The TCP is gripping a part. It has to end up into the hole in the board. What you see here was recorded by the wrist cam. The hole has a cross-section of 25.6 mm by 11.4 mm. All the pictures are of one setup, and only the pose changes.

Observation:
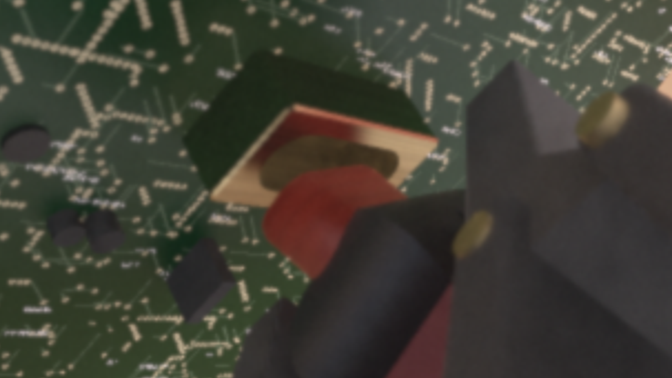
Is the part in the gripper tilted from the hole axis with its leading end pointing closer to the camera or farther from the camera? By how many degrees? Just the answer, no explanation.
Closer, 7°

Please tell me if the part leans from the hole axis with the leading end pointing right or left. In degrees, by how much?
Left, 18°

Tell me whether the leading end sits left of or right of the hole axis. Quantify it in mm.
Left, 3.7 mm
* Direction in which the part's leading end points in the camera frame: [-0.73, -0.60, 0.32]

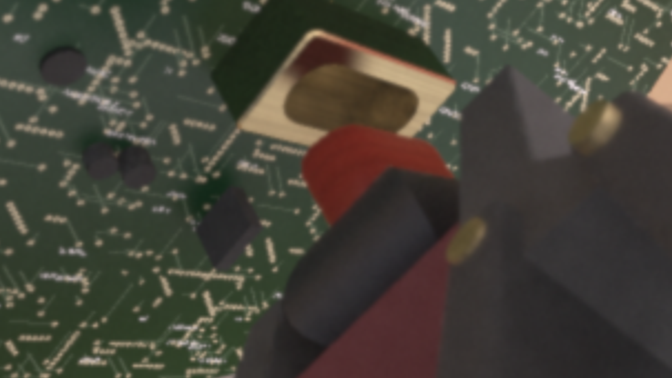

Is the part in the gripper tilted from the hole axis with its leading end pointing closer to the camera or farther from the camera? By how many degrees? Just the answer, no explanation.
Closer, 4°

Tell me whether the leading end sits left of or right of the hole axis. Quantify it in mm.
Left, 2.3 mm
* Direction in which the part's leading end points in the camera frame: [-0.47, -0.75, 0.47]

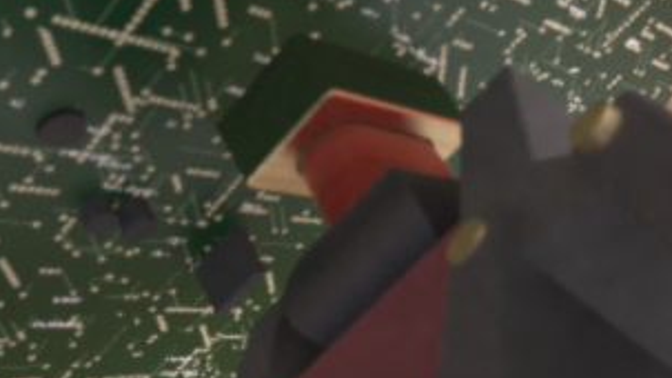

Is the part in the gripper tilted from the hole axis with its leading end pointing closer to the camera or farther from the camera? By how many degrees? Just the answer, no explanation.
0°

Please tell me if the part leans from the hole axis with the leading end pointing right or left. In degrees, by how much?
0°

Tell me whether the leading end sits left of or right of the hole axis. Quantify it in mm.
0.0 mm
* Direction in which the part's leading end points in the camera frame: [-0.47, -0.75, 0.47]

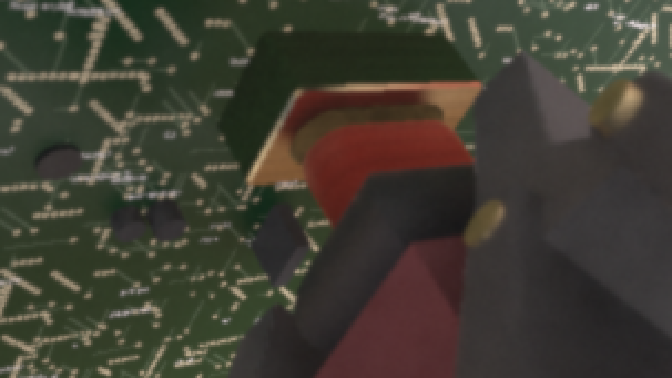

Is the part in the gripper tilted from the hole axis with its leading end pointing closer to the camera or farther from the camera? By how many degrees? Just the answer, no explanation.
0°

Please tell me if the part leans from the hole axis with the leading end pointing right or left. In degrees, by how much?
0°

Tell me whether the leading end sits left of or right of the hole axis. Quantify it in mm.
Left, 0.1 mm
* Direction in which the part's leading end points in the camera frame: [-0.47, -0.74, 0.47]

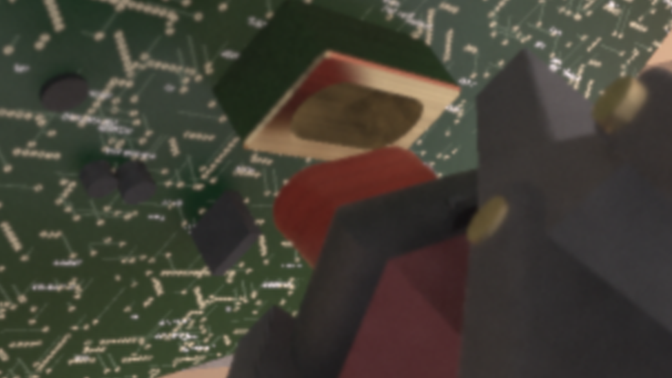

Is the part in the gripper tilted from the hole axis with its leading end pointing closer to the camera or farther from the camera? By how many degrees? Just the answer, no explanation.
Farther, 5°

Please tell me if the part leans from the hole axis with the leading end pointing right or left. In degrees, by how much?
Left, 10°

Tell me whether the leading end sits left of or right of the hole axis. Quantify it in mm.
Left, 7.0 mm
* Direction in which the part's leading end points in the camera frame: [-0.62, -0.61, 0.49]

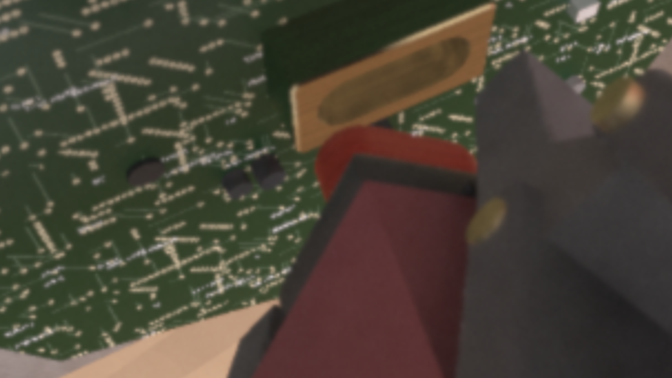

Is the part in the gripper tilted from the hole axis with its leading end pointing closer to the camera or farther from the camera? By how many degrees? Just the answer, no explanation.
Farther, 19°

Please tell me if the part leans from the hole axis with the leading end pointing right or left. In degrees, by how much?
Right, 5°

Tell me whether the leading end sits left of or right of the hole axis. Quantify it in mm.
Left, 6.1 mm
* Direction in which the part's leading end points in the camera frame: [-0.29, -0.67, 0.68]

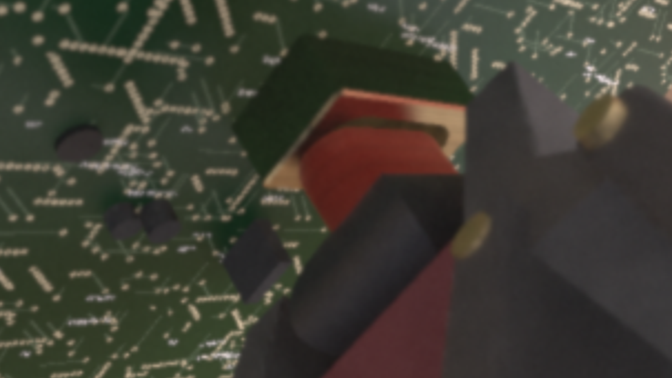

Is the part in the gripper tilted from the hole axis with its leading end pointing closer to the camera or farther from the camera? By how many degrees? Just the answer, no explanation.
Closer, 1°

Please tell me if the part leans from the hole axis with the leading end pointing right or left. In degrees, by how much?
Left, 1°

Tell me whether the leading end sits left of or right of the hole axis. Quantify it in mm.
Left, 2.4 mm
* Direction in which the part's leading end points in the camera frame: [-0.51, -0.75, 0.43]

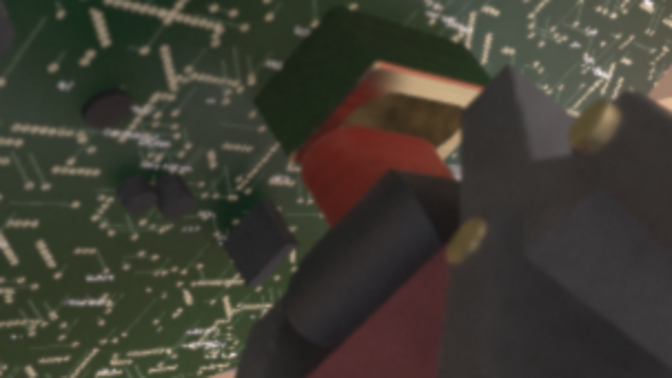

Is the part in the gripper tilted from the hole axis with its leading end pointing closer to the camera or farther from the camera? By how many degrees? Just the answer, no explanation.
Farther, 2°

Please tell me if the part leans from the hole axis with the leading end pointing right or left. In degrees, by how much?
Right, 1°

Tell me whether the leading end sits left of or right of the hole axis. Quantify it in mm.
Left, 6.6 mm
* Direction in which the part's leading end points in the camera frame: [-0.49, -0.75, 0.45]
